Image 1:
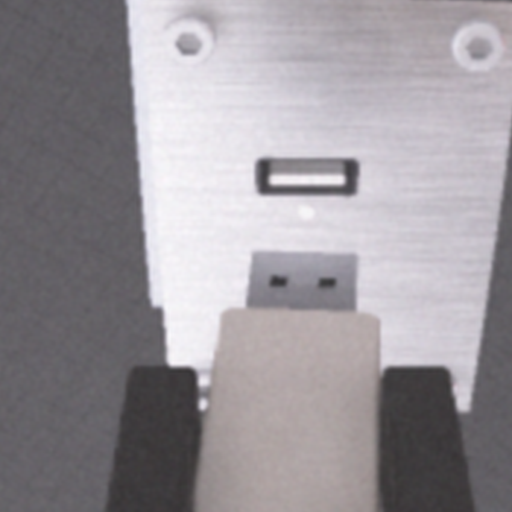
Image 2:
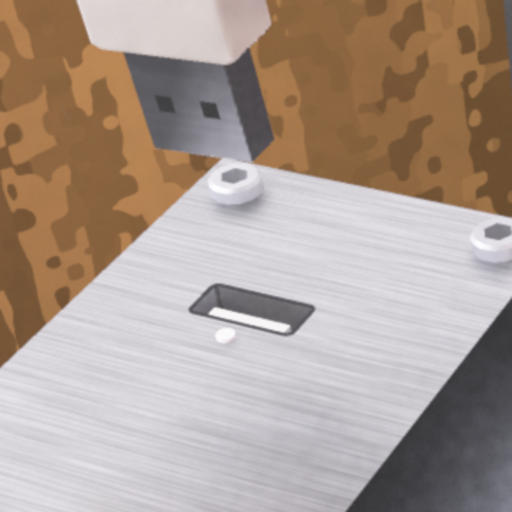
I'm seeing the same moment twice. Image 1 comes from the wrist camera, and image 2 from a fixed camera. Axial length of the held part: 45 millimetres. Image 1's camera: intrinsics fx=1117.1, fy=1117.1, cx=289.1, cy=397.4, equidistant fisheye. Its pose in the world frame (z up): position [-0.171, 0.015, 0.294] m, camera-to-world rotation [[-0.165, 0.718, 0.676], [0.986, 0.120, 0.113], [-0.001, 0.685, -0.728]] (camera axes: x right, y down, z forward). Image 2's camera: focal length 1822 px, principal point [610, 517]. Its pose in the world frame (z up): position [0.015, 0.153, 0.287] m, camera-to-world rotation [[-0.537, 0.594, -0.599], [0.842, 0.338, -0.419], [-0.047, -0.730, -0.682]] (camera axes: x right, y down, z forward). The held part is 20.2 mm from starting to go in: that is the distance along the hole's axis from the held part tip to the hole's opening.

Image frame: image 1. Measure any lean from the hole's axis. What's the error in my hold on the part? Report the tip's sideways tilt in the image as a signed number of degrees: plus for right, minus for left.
3.3°
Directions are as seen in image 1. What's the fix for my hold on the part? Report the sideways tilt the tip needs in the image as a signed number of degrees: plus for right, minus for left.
-3.3°
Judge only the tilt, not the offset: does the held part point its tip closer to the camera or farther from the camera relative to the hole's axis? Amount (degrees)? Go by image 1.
closer, 1.7°
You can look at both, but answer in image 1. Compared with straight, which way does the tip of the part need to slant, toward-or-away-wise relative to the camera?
Away from the camera
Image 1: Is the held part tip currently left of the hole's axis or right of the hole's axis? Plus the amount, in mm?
left, 0.5 mm
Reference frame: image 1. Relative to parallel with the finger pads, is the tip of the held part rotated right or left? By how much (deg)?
right, 3.3°
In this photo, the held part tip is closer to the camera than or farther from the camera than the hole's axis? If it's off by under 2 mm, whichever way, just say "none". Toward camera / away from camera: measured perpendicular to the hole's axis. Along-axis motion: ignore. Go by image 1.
none
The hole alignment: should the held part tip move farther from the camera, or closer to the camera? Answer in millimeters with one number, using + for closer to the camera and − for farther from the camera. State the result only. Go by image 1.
-0.6
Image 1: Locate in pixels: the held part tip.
[305, 265]
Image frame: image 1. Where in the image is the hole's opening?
[307, 177]
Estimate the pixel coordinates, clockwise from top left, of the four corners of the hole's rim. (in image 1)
[259, 160], [355, 161], [354, 193], [259, 192]
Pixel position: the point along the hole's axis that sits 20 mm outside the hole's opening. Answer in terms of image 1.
[309, 269]
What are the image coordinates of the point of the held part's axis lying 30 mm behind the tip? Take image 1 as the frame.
[290, 461]
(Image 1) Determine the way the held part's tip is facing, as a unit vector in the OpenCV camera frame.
[0.06, -0.71, 0.71]
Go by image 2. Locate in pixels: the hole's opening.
[251, 309]
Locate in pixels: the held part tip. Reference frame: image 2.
[214, 144]
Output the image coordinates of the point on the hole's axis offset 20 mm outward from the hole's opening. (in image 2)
[215, 149]
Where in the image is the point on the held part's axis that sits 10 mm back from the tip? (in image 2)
[188, 56]
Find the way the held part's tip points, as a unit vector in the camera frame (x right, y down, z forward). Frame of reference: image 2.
[0.11, 0.72, 0.68]
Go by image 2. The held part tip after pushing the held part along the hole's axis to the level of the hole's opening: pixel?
[250, 305]
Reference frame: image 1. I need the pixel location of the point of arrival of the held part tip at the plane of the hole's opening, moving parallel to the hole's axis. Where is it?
[303, 173]
